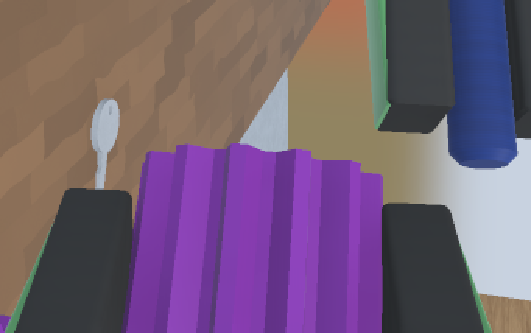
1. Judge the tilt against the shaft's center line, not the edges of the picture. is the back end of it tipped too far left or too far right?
left

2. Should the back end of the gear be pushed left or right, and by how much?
Right, 2°

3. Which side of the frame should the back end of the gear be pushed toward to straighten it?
Right

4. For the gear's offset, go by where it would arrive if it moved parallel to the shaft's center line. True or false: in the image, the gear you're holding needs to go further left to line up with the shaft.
False

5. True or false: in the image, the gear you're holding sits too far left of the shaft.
True

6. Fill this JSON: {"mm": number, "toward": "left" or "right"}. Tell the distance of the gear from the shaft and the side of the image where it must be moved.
{"mm": 27.6, "toward": "right"}
